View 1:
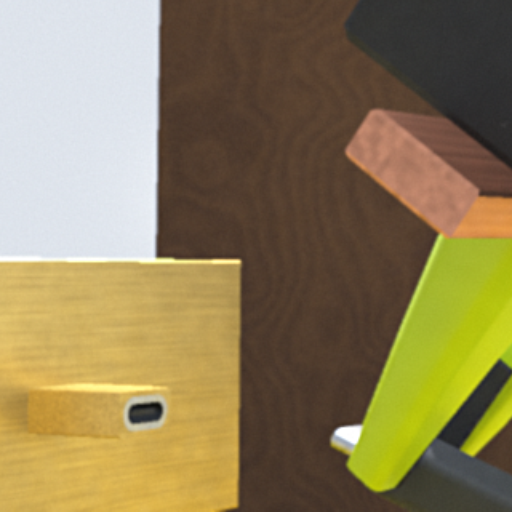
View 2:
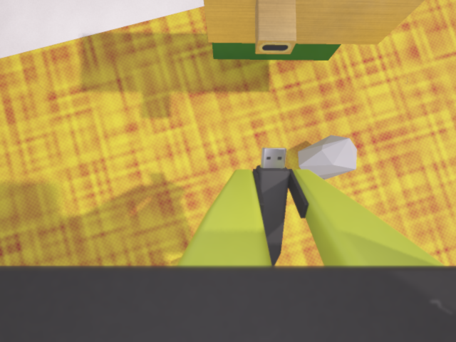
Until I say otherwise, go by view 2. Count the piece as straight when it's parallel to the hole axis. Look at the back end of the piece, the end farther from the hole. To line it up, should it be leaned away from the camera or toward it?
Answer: Toward it
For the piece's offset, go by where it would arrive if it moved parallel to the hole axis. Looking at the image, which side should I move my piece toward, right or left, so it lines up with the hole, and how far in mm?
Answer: Right, 0.8 mm
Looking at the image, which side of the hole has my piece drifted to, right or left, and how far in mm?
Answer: Left, 0.8 mm
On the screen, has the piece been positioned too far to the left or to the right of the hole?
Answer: It has been positioned too far to the left.
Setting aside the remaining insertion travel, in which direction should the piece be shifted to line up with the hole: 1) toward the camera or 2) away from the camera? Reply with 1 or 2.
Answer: 1
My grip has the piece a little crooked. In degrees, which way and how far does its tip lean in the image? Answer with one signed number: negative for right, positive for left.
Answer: -6°
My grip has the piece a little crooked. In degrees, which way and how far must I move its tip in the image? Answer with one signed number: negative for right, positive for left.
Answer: 6°
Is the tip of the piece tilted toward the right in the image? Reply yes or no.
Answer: yes
